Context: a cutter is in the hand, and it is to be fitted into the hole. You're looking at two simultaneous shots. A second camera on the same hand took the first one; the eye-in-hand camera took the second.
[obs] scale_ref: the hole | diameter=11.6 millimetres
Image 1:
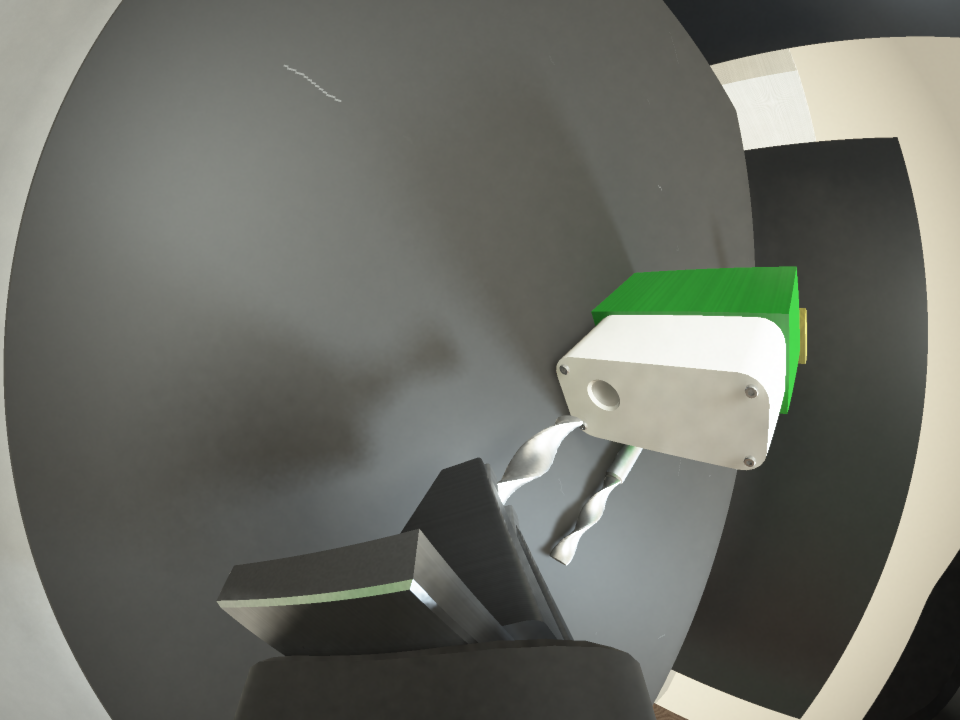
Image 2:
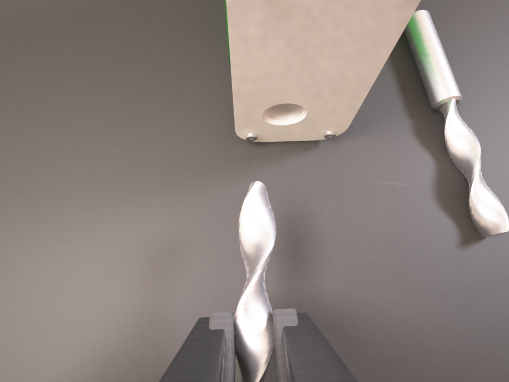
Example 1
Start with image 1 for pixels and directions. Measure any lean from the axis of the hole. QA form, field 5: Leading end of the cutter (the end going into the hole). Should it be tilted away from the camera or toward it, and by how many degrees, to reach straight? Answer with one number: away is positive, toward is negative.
-6.6°
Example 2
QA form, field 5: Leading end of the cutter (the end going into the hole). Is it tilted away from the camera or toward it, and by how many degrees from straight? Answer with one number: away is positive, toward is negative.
6.6°
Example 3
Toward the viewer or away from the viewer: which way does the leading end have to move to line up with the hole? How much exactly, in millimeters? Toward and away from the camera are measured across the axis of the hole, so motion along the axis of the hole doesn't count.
10.5 mm away
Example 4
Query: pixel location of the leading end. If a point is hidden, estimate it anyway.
(569, 421)
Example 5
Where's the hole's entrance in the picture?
(603, 395)
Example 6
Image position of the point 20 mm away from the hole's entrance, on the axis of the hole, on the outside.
(572, 430)
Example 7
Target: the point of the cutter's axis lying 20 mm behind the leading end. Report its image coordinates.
(530, 462)
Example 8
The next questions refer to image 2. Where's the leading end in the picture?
(258, 188)
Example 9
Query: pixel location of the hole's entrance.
(284, 114)
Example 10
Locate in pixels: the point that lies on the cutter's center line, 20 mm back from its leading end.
(256, 260)
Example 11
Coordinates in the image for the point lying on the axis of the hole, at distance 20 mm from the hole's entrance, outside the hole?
(288, 176)
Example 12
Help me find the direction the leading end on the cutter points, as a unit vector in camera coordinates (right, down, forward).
[0.03, -0.93, 0.37]
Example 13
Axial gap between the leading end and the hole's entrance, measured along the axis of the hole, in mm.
25.2 mm
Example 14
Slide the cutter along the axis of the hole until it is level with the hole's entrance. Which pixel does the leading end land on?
(254, 106)
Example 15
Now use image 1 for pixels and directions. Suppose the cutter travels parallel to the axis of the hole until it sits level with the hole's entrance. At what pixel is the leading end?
(610, 375)
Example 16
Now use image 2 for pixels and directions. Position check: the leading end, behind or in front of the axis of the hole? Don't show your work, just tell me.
in front
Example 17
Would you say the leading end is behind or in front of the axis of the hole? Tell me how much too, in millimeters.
6.3 mm in front
